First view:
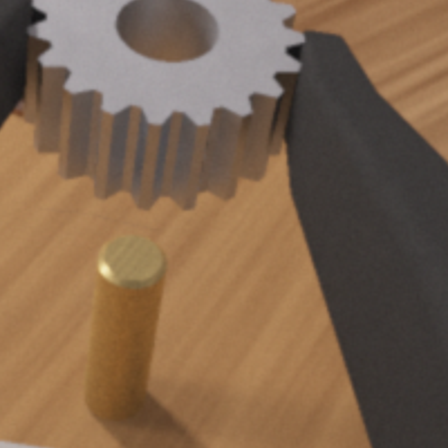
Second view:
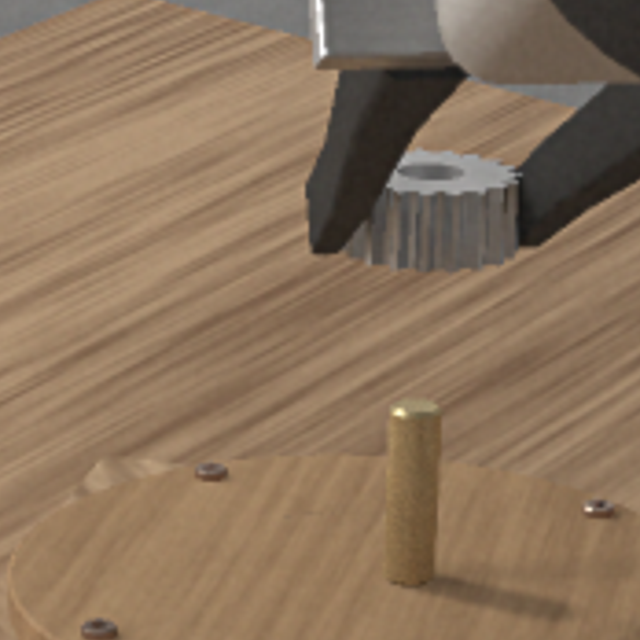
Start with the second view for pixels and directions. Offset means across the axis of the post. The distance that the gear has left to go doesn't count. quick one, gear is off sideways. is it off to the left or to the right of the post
to the right

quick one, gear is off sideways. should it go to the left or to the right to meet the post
to the left

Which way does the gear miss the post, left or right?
right

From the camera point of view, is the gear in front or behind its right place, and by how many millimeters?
In front, 1.7 mm
